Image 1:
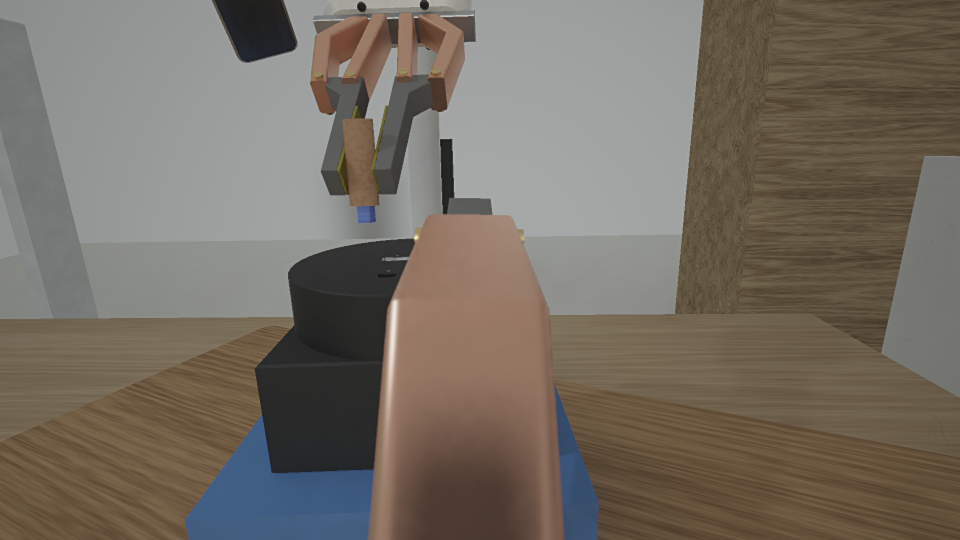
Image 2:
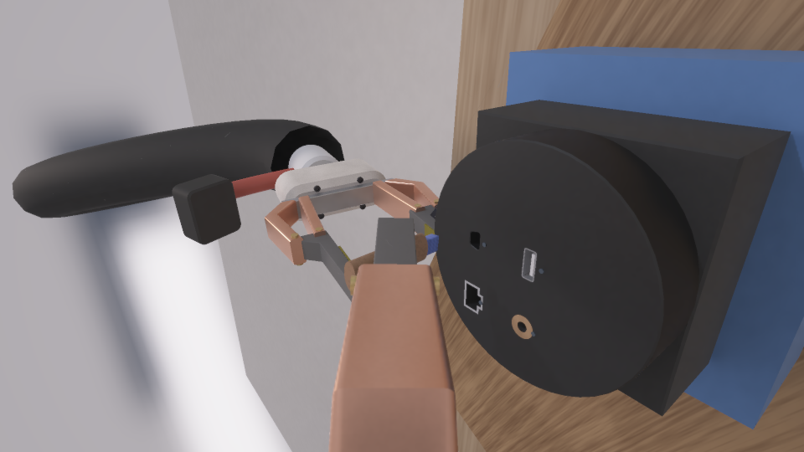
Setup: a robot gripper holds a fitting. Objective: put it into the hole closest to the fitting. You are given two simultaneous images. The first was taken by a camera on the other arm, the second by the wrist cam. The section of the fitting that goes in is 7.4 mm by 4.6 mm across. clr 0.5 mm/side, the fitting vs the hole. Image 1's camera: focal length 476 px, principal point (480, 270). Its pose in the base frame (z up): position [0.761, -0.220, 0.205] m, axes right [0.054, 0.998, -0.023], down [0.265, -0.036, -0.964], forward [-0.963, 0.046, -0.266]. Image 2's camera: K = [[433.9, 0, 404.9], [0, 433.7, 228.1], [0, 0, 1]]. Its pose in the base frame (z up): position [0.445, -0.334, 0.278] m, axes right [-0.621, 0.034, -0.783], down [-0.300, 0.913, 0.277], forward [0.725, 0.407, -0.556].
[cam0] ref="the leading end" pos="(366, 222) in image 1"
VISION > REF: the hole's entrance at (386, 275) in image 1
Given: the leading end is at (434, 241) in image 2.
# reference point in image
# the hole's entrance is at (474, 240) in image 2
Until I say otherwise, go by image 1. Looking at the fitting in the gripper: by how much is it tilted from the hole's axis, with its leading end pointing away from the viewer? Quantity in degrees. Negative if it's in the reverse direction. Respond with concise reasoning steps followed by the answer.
If it were straight, the fitting would be seen about 81° from end-on
It's seen about 83° from end-on
Its tail end leans 83 - 81 = 2° away from the viewer, so its leading end points toward the viewer
Answer: -2
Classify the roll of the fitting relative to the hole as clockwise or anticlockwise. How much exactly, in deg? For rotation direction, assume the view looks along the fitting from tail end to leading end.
clockwise, 7°
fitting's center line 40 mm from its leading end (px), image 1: (357, 121)
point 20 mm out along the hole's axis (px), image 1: (383, 229)
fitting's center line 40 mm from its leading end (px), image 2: (352, 276)
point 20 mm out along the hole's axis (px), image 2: (441, 254)
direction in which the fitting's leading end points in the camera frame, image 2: [0.76, -0.29, 0.58]
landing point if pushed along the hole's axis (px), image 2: (474, 225)
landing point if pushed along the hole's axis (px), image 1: (370, 276)
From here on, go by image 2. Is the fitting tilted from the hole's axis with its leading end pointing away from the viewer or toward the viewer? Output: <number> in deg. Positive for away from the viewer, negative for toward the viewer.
2
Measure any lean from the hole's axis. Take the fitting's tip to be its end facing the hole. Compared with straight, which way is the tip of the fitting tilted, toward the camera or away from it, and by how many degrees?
Away from the camera, 2°
